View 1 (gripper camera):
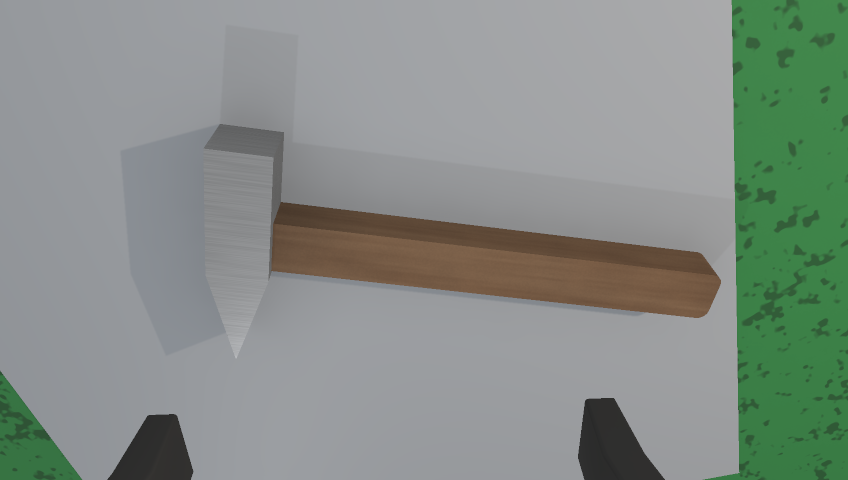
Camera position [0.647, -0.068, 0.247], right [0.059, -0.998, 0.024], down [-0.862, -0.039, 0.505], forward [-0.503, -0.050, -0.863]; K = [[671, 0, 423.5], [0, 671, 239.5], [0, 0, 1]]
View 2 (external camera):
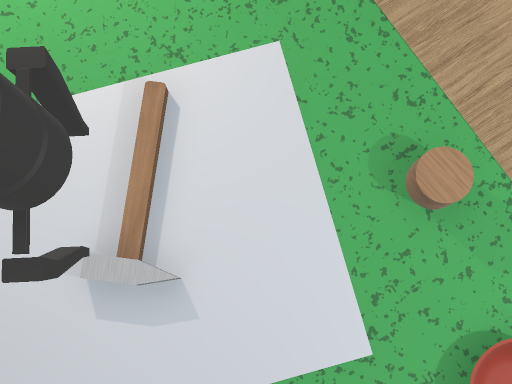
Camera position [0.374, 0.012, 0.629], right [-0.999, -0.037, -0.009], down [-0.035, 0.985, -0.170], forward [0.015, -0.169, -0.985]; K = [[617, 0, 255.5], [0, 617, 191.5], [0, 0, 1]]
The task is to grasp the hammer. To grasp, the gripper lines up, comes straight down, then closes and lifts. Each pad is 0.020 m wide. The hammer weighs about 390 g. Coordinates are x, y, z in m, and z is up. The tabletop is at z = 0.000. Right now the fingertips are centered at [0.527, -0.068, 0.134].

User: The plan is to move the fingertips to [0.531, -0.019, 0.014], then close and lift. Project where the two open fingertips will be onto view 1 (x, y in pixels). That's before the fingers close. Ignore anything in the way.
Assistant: [143, 193] and [386, 185]

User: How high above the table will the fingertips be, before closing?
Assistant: 0.014 m

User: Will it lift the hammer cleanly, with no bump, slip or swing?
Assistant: Yes
